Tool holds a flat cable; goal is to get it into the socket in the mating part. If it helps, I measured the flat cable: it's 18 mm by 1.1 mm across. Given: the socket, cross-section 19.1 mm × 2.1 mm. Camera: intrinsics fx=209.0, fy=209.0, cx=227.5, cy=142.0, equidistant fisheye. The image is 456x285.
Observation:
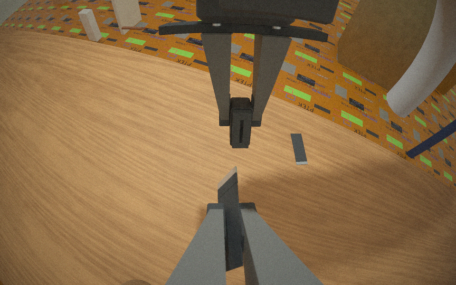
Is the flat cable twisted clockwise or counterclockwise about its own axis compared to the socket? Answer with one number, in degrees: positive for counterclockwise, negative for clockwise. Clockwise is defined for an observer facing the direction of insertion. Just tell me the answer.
-30.0
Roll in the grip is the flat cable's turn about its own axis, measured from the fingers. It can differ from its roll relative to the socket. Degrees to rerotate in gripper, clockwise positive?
-30.0°
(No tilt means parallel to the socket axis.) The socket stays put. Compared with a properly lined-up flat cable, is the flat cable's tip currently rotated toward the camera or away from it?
The tip is rotated 7.8° toward the camera.
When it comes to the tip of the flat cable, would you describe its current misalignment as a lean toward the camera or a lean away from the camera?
Toward
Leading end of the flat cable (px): (226, 175)
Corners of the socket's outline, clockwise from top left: (240, 120), (243, 120), (242, 143), (239, 143)
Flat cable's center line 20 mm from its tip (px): (227, 209)
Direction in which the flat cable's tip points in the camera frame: [-0.03, -0.68, 0.73]
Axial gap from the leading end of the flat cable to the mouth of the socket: 43.3 mm
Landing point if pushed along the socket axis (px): (226, 131)
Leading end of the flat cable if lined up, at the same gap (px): (246, 176)
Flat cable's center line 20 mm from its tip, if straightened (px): (226, 205)
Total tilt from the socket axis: 7.8°
